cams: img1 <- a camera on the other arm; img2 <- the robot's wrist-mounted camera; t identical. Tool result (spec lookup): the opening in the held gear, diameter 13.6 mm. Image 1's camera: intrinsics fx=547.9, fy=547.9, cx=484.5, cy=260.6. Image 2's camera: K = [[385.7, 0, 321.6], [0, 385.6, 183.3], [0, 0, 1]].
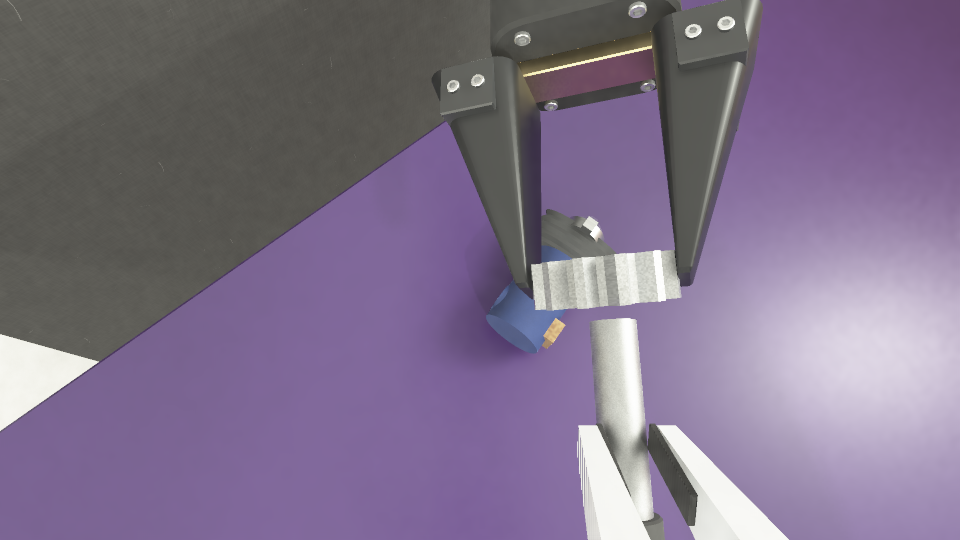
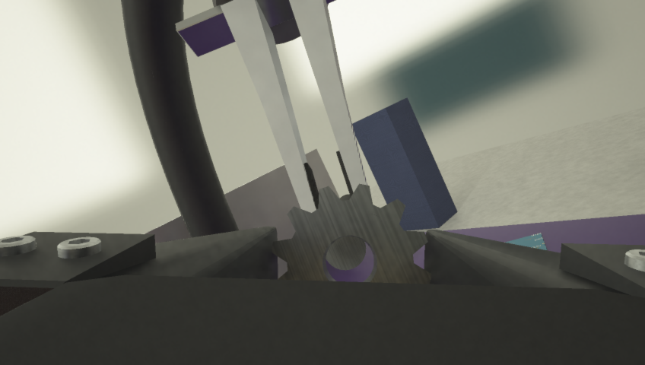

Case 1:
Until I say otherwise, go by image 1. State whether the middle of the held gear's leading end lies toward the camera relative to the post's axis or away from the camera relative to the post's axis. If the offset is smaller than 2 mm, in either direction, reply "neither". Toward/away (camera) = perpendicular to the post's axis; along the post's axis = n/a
away
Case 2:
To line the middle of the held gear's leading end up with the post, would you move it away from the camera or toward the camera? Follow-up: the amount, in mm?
toward, 2.4 mm
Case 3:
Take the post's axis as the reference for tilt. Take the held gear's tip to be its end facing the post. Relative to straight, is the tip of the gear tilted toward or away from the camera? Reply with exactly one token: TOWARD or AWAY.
AWAY
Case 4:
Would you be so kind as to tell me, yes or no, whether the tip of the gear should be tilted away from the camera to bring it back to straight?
No
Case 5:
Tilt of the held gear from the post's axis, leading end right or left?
right
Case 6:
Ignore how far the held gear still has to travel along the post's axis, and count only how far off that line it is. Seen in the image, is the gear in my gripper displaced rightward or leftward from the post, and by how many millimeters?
Leftward, 1.3 mm
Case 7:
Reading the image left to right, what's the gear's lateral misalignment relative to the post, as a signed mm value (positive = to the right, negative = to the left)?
-1.3 mm
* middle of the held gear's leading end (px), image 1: (606, 303)
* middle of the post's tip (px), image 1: (612, 321)
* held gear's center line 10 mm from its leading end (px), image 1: (602, 267)
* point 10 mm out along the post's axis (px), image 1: (609, 285)
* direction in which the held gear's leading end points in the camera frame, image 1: [0.10, 0.99, -0.05]
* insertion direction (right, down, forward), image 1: [0.03, 0.98, -0.21]
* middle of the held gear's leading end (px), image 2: (349, 260)
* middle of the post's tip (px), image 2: (344, 248)
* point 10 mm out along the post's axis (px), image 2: (343, 256)
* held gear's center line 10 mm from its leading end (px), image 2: (349, 262)
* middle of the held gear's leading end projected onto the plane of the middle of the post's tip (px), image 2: (349, 256)
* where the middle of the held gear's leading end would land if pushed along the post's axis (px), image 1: (607, 322)
